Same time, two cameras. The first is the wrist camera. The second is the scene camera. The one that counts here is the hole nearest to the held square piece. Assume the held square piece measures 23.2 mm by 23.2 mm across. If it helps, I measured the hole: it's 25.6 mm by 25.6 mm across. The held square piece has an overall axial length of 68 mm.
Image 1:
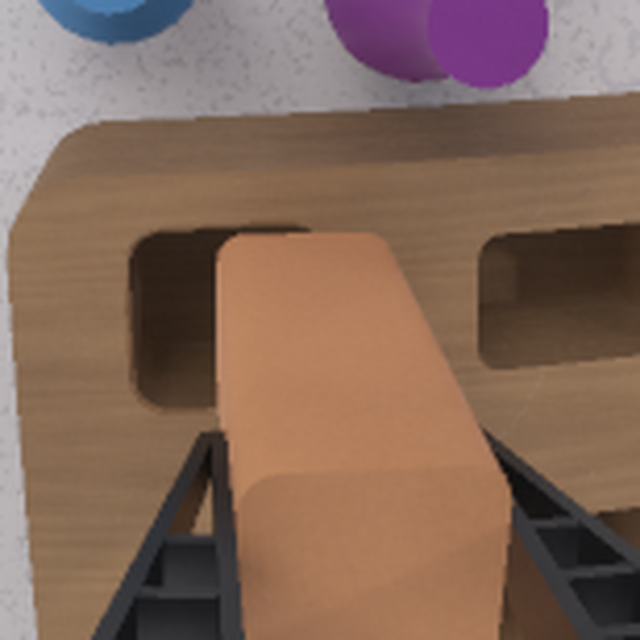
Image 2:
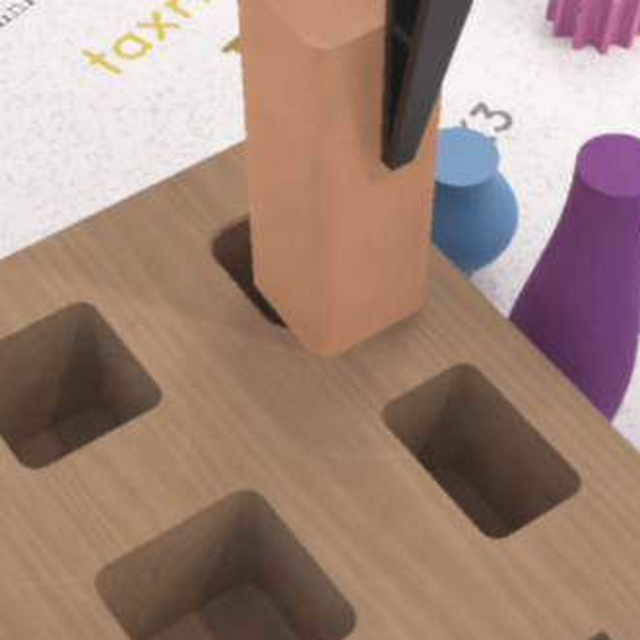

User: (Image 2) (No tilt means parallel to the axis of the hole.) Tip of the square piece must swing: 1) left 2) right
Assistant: 1
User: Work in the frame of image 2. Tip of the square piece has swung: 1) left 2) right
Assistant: 2
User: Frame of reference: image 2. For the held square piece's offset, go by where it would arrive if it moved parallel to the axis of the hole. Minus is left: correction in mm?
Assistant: -6.7 mm
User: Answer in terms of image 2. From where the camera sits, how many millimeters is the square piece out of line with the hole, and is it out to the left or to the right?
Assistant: 6.7 mm, to the right
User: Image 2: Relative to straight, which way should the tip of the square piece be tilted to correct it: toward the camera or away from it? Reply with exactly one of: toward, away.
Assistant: toward
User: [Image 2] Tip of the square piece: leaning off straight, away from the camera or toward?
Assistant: Away
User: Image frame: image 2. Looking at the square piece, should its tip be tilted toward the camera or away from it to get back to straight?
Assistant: toward
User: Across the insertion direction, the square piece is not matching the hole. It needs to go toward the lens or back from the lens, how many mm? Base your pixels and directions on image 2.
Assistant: Back from the lens, 7.7 mm.
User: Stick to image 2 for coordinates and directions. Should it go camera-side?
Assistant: No.
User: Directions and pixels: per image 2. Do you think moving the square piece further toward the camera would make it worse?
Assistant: Yes
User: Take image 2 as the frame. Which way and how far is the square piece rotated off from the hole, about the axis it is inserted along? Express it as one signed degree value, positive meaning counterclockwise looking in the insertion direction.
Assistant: -2°
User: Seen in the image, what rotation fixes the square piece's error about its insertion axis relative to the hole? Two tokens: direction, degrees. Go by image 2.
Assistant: anticlockwise 2
